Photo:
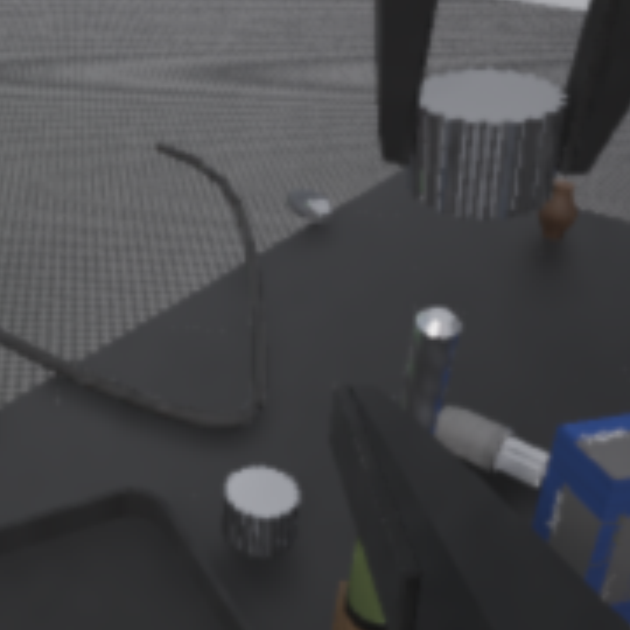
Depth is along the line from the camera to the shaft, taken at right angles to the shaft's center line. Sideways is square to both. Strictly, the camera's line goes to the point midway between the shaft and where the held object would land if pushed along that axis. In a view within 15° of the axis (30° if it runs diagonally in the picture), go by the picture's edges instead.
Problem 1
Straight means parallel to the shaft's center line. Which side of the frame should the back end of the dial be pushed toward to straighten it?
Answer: Right
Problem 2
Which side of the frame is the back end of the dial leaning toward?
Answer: Left
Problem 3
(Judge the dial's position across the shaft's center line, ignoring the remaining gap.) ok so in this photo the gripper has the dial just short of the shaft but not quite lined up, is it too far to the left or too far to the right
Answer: too far to the right
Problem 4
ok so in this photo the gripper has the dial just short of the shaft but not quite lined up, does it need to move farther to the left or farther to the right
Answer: farther to the left
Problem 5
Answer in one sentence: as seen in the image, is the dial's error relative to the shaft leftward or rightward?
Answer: Its error is rightward.
